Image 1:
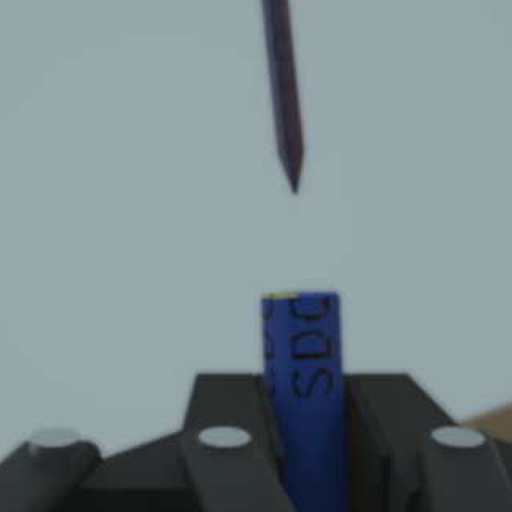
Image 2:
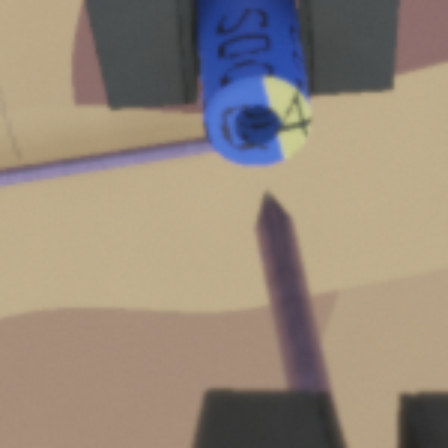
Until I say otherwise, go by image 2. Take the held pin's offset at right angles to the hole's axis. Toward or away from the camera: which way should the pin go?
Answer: Away from the camera

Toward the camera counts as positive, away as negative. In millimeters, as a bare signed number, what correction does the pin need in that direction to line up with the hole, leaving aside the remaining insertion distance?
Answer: -1

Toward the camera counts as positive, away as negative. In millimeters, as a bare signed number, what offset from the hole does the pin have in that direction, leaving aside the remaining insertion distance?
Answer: 1

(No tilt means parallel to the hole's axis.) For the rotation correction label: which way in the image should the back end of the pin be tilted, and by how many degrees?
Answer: Left, 4°

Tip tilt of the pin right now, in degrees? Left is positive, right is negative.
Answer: +4°
